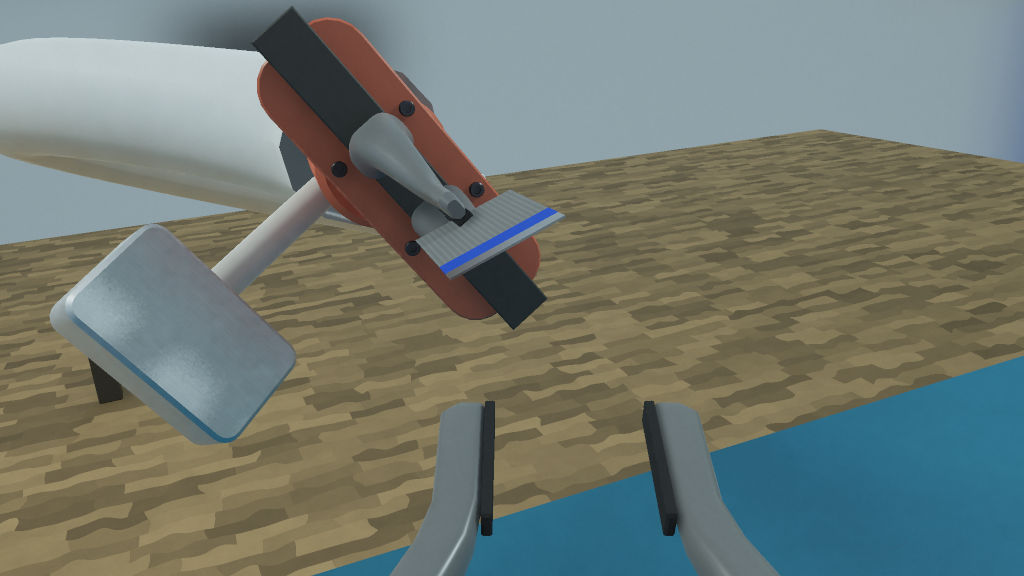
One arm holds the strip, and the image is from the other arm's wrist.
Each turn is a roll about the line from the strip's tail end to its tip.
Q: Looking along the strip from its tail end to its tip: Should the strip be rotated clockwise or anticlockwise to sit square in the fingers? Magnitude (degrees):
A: 14.4° clockwise
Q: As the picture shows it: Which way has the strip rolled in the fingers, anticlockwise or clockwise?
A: Clockwise
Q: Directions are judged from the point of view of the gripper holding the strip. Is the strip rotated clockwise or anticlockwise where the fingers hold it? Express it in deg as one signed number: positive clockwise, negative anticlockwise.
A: -14.4
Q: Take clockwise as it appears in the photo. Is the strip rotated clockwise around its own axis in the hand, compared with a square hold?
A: Yes
